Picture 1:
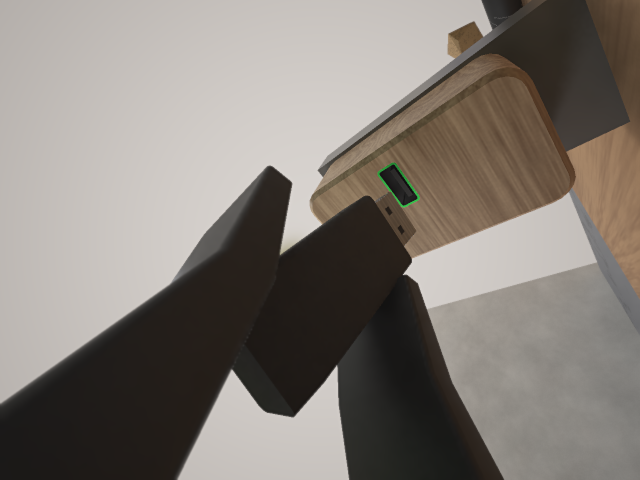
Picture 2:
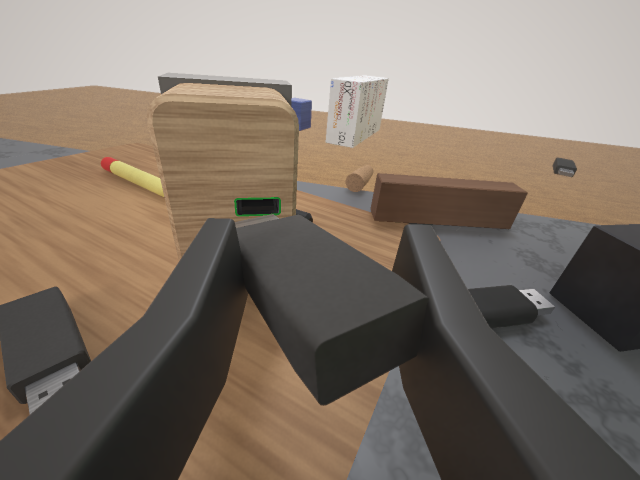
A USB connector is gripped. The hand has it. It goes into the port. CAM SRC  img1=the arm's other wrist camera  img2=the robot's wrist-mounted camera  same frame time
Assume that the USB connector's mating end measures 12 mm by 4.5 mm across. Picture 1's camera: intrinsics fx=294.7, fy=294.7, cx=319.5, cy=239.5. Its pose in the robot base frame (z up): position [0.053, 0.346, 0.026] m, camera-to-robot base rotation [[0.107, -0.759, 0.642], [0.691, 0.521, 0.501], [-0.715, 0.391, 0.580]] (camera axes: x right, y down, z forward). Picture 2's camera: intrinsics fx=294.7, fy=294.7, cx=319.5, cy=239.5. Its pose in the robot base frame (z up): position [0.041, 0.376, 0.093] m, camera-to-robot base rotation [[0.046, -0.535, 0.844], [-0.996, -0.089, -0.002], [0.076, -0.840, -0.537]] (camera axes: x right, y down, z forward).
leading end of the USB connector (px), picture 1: [397, 214]
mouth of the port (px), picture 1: [398, 185]
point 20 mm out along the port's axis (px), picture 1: [391, 225]
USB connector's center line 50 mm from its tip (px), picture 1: [250, 357]
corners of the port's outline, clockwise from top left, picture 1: [378, 173], [393, 163], [418, 198], [403, 206]
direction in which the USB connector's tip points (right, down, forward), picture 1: [0.58, -0.45, 0.68]
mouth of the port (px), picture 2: [258, 206]
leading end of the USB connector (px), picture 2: [253, 226]
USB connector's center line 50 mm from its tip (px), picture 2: [370, 342]
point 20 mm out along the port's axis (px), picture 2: [261, 243]
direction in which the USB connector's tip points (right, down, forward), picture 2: [-0.48, -0.33, 0.81]
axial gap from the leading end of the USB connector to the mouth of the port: 12 mm
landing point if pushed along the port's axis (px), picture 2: [251, 205]
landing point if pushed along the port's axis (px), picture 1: [400, 191]
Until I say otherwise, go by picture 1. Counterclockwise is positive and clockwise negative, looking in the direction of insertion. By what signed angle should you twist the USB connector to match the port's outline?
-3.8°
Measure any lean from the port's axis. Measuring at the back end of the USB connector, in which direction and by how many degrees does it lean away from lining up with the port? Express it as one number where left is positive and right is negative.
+18.9°
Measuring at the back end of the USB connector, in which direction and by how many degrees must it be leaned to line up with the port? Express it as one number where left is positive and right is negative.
-18.9°
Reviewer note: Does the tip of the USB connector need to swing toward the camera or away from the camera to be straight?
The tip needs to swing 4.5° toward the camera.
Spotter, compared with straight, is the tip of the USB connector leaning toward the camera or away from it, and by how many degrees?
Away from the camera, 4.5°
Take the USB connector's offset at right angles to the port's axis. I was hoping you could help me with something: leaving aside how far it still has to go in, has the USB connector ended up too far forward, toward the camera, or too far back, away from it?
back
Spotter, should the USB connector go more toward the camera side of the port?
Yes
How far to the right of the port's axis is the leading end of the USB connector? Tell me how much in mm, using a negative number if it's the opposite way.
1
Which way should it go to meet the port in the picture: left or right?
Left
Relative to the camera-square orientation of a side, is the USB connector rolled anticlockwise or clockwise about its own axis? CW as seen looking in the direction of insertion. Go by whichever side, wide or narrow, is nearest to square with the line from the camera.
clockwise
